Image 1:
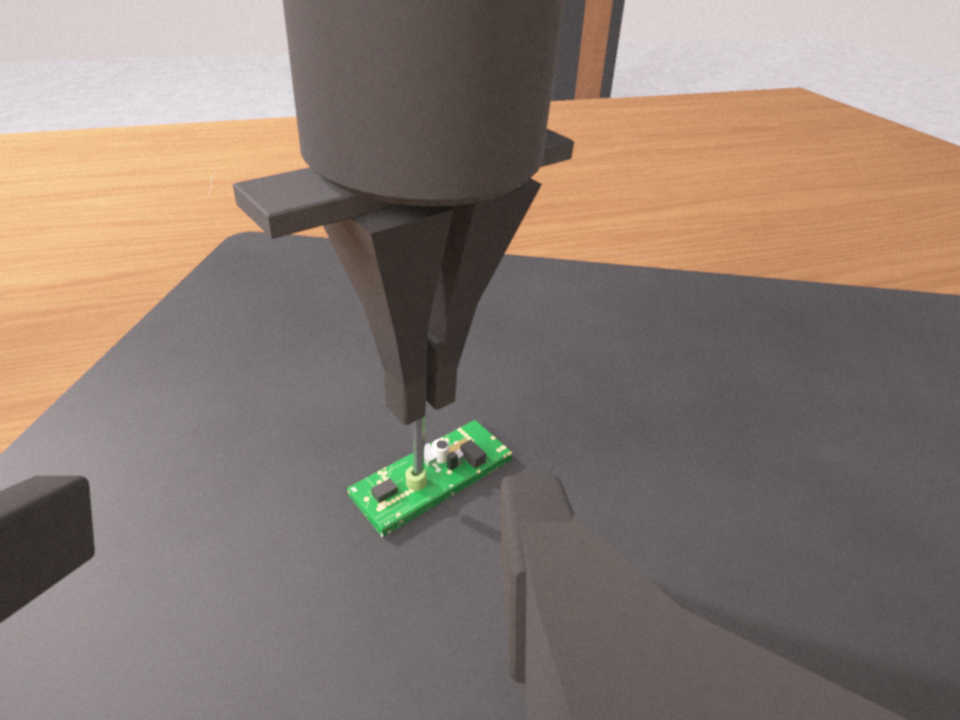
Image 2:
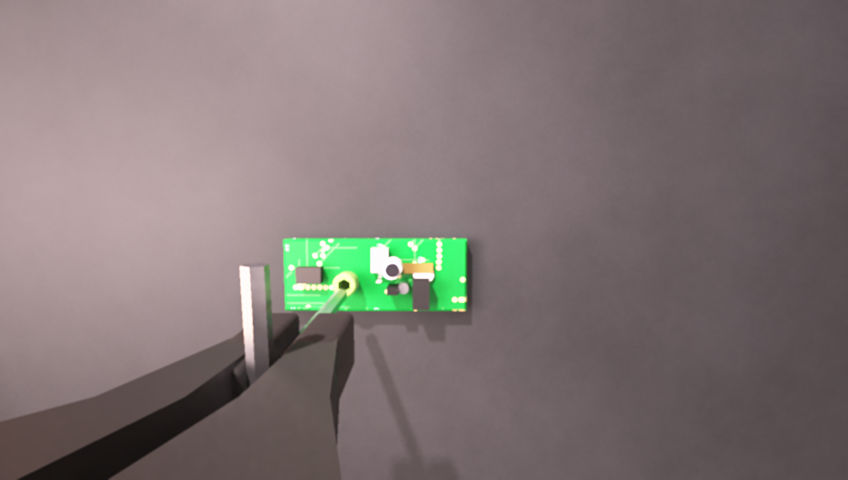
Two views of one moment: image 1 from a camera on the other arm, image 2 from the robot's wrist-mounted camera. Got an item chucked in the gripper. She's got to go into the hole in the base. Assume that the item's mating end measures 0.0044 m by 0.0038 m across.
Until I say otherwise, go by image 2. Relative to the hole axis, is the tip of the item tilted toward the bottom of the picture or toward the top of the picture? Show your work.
Tip at (341, 294)
10 mm back along its center line: (334, 303)
If it were straight, that would be at (333, 301)
The difference has a component of 1.6 px toward the bottom of the picture
At about 3.23 px/mm, that's 1.6 / 3.23 = 0.5 mm
Its tail end leans asin(0.5 / 10) = 3° that way, so its tip points toward the top of the picture
Final answer: Up
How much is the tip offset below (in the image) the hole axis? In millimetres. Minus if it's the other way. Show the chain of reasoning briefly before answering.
Tip at (341, 294), hole at (344, 285)
Gap along the axis ≈ 3.3 mm
Pushed straight in, it lands at (343, 292)
Its miss has a component of 6.8 px toward the bottom of the picture
Scale that way ≈ 2.92 px/mm
Offset = 6.8 / 2.92 = 2.3 mm
Final answer: 2.3
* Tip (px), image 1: (418, 470)
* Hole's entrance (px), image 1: (416, 472)
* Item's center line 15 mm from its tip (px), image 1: (418, 444)
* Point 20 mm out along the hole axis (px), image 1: (414, 436)
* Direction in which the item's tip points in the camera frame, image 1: [-0.07, 0.77, 0.63]
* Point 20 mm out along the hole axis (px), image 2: (328, 299)
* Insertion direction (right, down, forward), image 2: [0.01, -0.08, 1.00]
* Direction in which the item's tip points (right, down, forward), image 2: [0.00, -0.13, 0.99]
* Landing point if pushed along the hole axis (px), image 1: (418, 476)
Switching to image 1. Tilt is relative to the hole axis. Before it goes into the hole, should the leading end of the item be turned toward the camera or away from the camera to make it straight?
toward
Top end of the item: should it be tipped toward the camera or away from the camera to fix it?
away
